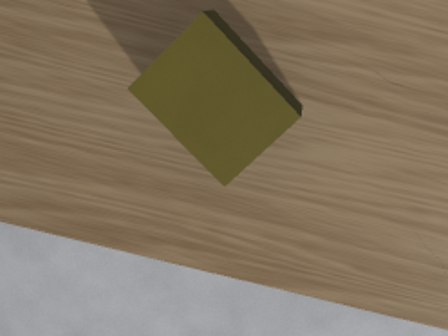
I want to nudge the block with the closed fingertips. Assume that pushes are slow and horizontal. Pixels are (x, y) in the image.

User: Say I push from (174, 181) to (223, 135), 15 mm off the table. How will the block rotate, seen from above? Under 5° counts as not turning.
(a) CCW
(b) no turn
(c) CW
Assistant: a
